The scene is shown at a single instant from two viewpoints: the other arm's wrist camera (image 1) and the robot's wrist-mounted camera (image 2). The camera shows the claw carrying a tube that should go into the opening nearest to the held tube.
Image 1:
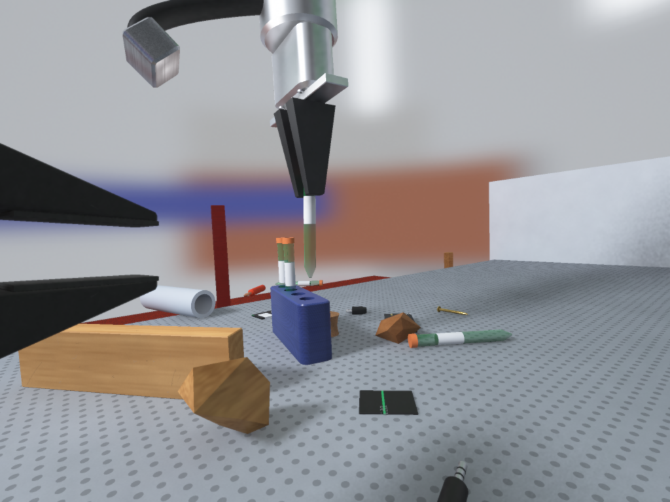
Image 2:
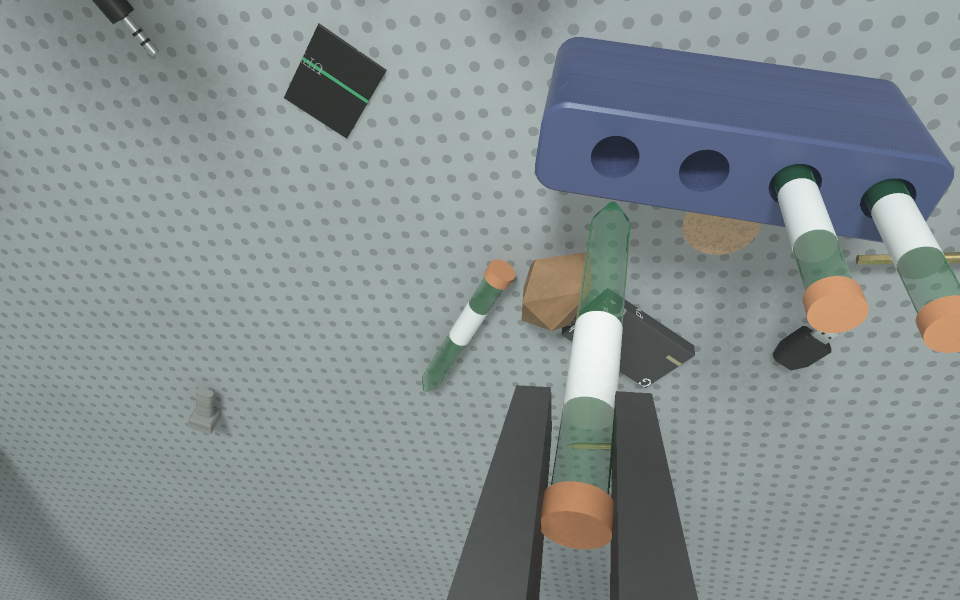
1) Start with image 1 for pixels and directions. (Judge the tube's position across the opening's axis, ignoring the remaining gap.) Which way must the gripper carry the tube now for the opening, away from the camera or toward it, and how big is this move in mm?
Toward the camera, 1.9 mm.

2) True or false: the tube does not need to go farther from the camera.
True

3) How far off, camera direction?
1.9 mm too far from the camera.

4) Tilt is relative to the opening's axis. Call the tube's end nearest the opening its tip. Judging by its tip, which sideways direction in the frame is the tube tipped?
Left

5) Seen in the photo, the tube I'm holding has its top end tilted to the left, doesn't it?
No

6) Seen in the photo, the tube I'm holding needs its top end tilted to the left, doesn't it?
Yes

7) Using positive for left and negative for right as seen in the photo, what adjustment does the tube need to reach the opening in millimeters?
+3.5 mm

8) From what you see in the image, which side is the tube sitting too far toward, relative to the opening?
The right

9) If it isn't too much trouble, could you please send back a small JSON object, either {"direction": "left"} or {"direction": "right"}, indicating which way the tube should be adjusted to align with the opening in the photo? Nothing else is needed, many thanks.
{"direction": "left"}

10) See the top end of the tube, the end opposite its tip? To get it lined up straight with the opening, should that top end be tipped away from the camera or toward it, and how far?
Away from the camera, 2 degrees.
